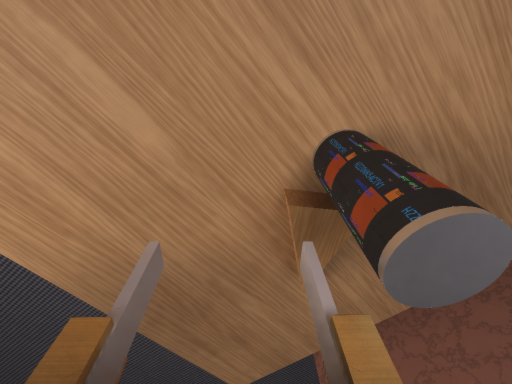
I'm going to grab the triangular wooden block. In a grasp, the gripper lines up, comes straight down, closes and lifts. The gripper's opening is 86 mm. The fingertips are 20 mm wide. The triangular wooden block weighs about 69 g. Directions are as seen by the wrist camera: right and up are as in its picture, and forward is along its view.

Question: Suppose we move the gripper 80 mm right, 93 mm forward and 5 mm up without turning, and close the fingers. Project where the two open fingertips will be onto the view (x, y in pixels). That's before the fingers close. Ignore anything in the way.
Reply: (278, 225) and (363, 225)

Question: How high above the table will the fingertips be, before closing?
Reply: 9 mm

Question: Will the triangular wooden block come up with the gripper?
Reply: Yes.
